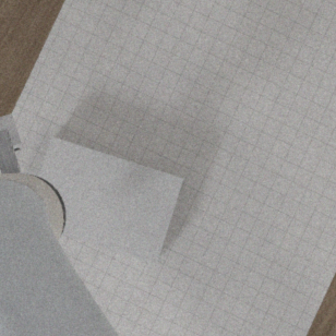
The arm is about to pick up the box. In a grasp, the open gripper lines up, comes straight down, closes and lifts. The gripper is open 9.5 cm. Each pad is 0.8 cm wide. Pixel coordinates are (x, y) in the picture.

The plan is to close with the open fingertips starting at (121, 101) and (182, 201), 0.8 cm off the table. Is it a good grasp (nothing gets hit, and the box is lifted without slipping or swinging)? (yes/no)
no
